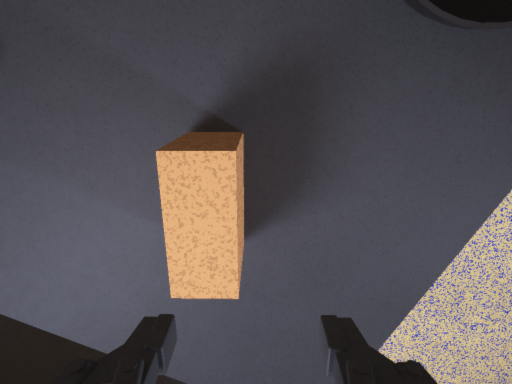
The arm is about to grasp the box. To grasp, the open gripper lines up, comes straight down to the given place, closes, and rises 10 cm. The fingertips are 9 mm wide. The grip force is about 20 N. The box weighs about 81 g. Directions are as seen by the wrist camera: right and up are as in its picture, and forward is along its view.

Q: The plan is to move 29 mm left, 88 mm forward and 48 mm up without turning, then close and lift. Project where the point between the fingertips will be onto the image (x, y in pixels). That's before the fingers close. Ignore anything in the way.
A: (206, 193)

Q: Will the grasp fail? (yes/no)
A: no
